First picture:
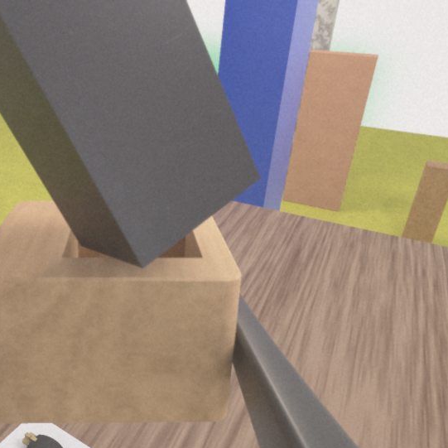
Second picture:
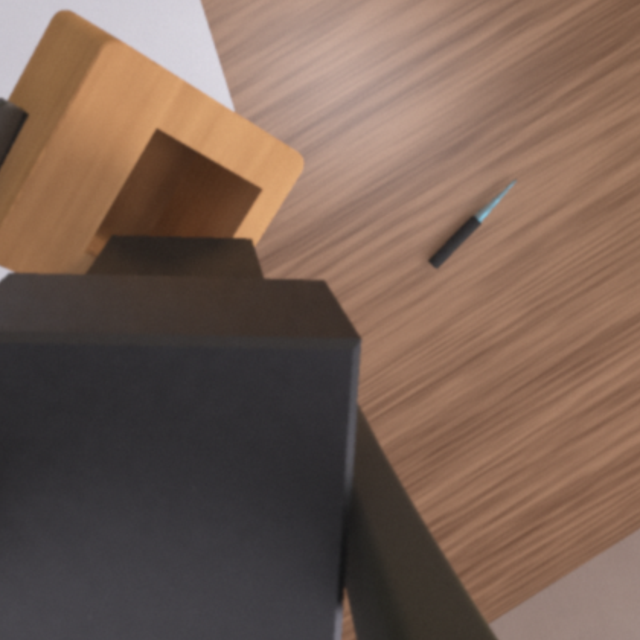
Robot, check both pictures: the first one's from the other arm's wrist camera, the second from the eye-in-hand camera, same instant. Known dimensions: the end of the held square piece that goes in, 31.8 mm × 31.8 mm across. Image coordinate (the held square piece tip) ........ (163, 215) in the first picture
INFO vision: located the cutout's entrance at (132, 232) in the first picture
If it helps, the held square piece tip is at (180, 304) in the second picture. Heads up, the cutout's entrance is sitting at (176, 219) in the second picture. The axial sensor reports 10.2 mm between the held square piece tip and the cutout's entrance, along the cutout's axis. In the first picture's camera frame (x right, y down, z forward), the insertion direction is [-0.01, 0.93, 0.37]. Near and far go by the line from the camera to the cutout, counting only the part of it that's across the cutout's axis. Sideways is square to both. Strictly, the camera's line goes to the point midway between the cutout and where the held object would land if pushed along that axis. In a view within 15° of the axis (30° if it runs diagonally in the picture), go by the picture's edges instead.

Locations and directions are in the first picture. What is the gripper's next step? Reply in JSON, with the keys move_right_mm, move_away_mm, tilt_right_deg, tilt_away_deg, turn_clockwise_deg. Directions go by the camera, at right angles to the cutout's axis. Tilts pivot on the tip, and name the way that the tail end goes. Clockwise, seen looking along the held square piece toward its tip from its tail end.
{"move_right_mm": -7.4, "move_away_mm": 15.3, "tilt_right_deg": 28, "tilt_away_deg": 2, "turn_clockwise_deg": 30}
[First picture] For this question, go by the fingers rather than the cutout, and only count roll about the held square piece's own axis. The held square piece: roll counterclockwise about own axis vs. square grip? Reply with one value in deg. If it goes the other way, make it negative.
0
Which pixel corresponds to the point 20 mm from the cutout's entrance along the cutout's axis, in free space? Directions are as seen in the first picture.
(132, 156)
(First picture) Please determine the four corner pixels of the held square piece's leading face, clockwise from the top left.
(80, 246), (177, 178), (260, 178), (143, 268)
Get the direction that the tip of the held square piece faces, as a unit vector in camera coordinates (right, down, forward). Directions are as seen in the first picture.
[0.45, 0.82, 0.35]
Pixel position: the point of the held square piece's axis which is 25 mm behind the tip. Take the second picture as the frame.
(177, 333)
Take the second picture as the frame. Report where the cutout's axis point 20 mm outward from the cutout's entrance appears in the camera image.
(210, 253)
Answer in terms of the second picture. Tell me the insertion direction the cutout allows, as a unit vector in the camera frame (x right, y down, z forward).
[-0.41, -0.44, 0.80]
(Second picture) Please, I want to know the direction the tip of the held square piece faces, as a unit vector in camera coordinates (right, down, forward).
[-0.01, -0.24, 0.97]
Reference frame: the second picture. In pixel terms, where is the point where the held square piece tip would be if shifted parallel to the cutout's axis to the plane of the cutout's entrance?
(164, 286)
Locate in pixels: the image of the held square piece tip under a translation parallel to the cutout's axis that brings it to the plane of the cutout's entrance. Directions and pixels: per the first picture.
(162, 256)
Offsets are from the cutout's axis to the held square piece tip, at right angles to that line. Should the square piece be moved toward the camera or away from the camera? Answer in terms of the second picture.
toward the camera
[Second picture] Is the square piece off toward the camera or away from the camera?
away from the camera
